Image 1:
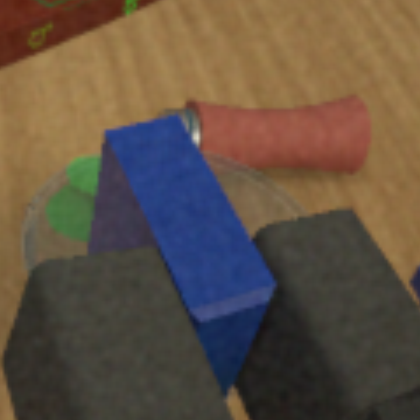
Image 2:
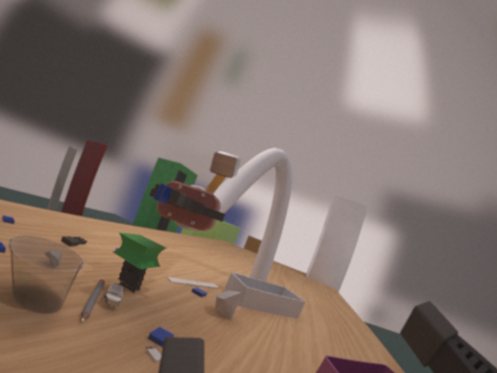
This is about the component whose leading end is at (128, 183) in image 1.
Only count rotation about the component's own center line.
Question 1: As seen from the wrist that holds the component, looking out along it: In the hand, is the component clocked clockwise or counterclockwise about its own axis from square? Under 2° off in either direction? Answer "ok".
counterclockwise
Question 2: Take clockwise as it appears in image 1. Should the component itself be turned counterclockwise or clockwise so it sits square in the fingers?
clockwise
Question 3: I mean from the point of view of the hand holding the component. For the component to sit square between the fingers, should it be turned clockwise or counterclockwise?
clockwise
